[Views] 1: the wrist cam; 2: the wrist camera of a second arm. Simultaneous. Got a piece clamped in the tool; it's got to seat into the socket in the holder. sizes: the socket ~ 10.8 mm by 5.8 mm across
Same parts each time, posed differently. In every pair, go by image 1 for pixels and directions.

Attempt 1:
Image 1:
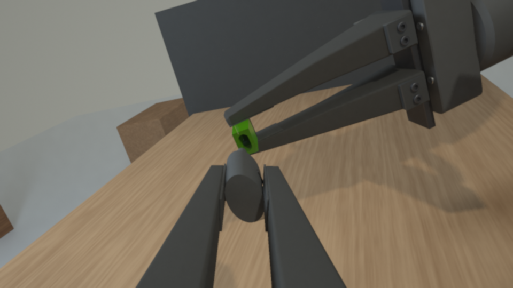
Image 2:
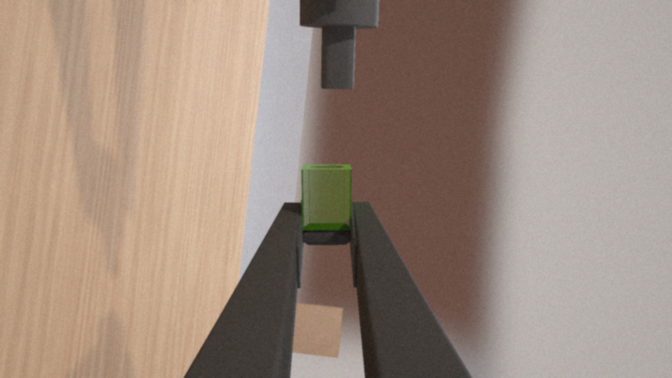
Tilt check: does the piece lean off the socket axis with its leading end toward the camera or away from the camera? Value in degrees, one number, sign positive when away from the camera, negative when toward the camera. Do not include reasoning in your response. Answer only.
1.8
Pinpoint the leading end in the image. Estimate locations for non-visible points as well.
[243, 156]
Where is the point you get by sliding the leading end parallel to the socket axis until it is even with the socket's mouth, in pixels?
[243, 137]
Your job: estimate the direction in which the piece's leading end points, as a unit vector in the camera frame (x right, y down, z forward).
[-0.05, -0.38, 0.92]

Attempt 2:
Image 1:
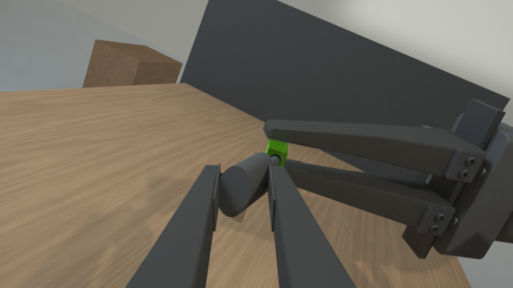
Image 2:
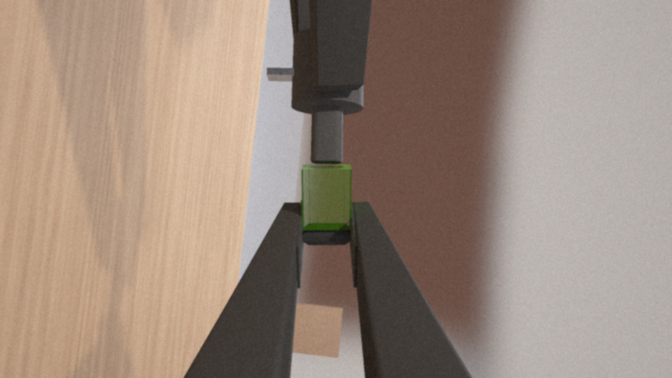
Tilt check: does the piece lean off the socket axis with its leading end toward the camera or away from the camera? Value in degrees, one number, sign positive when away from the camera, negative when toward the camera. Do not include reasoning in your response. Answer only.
6.1
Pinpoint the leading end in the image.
[273, 165]
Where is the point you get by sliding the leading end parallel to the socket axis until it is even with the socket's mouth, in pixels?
[274, 164]
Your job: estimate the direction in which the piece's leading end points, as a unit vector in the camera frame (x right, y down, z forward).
[0.43, -0.20, 0.88]

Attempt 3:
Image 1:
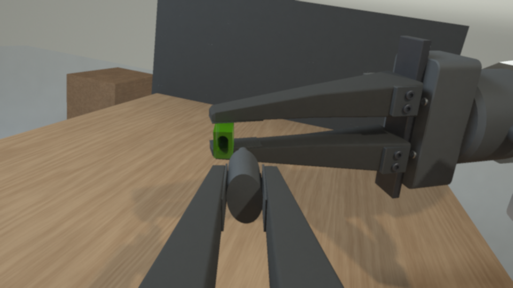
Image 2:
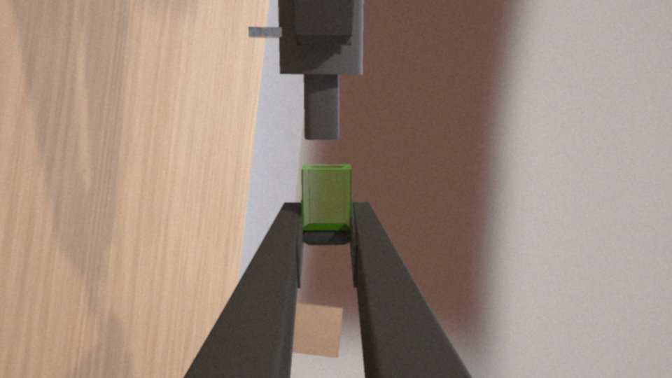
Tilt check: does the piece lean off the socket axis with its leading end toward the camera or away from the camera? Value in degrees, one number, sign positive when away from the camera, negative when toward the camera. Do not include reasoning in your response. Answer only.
0.3
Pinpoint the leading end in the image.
[243, 155]
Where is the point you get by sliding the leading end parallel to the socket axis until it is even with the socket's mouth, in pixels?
[243, 148]
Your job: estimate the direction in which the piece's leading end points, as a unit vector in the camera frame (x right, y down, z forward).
[-0.05, -0.38, 0.92]

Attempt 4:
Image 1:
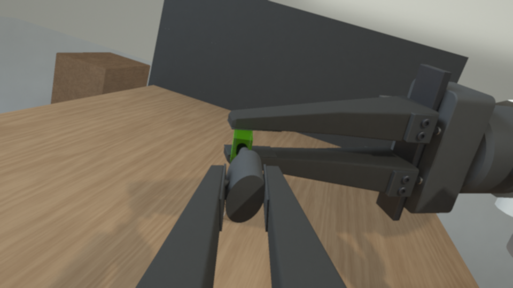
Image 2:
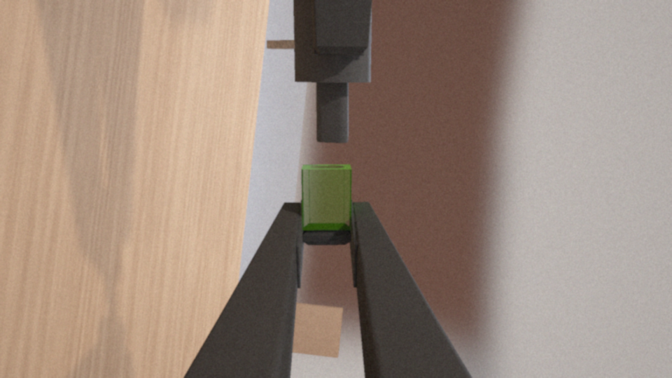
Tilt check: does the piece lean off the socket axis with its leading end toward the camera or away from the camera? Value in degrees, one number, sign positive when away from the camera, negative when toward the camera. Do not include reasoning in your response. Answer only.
-0.2
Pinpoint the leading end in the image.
[242, 155]
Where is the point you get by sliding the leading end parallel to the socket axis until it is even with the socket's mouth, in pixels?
[242, 149]
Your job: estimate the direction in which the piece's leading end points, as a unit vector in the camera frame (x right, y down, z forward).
[-0.07, -0.39, 0.92]
